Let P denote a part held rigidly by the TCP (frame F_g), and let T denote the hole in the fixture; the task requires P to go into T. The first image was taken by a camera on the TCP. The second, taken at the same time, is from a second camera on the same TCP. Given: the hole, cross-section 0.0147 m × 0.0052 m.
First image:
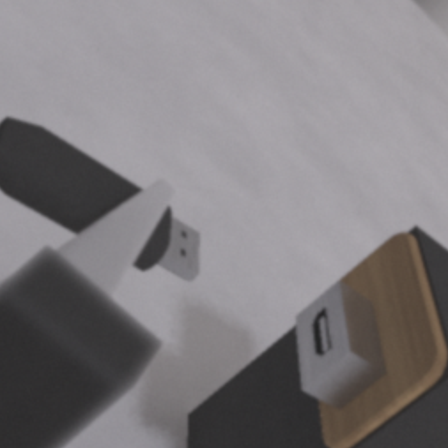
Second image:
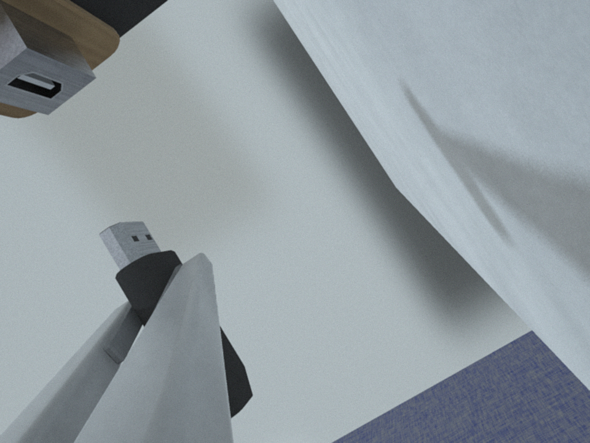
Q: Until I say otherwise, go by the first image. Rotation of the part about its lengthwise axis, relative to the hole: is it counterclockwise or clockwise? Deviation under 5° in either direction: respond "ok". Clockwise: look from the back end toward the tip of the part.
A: ok

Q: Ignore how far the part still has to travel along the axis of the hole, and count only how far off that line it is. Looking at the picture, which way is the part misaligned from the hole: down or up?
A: Down

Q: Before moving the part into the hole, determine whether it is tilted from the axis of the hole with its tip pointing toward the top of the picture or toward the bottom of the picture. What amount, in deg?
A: 0°
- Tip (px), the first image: [193, 259]
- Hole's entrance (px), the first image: [321, 332]
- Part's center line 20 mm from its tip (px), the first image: [112, 211]
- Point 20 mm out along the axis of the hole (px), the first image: [257, 294]
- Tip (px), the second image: [124, 226]
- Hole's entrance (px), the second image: [38, 85]
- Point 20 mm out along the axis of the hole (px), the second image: [83, 160]
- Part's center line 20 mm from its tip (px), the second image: [172, 306]
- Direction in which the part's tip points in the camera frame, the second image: [-0.54, -0.84, 0.10]
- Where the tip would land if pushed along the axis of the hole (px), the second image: [37, 83]
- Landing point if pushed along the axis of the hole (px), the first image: [320, 336]
